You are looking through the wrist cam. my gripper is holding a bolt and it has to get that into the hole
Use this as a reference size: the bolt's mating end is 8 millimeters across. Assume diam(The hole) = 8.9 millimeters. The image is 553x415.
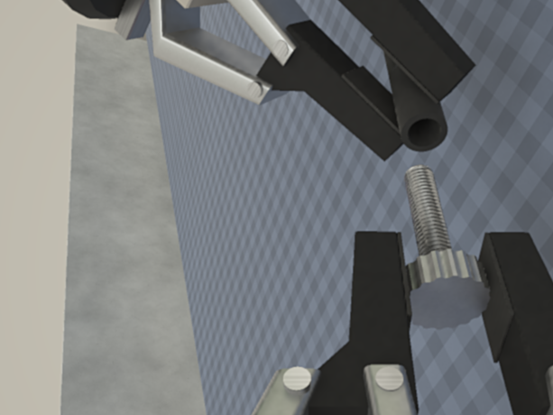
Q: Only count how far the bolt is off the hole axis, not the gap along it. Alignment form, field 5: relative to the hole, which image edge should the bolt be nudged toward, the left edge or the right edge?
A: Right edge

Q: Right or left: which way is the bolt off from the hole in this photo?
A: It's off to the left.

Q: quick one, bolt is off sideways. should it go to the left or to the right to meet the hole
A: to the right

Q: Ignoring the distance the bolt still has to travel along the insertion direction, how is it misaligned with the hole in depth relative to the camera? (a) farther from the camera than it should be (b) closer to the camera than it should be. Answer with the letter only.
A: a

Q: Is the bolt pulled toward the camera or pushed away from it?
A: pushed
